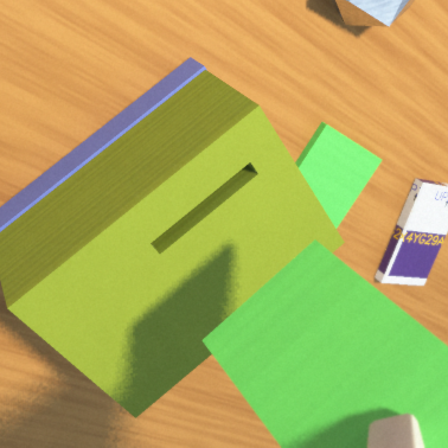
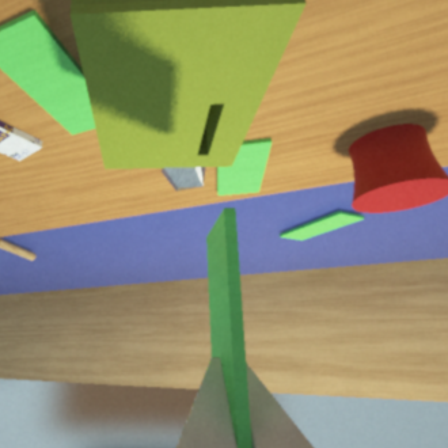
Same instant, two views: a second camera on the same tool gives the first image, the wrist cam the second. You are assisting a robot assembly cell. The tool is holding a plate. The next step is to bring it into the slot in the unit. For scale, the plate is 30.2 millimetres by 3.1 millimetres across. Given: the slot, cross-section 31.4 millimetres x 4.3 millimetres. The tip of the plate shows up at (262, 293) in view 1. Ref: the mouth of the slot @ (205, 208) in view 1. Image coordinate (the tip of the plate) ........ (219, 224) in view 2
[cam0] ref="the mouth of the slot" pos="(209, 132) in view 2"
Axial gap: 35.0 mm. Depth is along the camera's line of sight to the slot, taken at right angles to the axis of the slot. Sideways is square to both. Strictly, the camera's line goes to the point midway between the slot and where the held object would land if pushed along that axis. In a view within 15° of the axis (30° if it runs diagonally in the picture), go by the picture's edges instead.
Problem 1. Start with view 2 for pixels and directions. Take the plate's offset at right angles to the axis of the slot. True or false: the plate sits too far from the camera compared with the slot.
False
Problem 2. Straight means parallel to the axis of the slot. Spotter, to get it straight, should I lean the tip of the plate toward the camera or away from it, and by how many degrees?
Away from the camera, 2.2°
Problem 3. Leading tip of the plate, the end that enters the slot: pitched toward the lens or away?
Toward the lens
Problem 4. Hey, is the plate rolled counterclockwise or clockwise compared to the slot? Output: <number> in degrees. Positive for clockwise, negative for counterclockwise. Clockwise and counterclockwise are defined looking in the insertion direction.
0.0
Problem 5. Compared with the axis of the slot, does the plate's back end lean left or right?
left
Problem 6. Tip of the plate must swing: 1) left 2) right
1
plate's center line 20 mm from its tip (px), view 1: (319, 352)
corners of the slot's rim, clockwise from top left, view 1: (150, 243), (250, 162), (258, 173), (159, 254)
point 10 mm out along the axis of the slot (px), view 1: (221, 226)
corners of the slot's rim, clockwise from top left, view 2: (210, 104), (224, 103), (208, 155), (197, 155)
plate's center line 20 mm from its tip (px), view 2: (222, 289)
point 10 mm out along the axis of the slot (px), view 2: (211, 157)
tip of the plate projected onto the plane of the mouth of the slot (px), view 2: (210, 128)
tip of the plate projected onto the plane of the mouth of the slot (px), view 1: (196, 215)
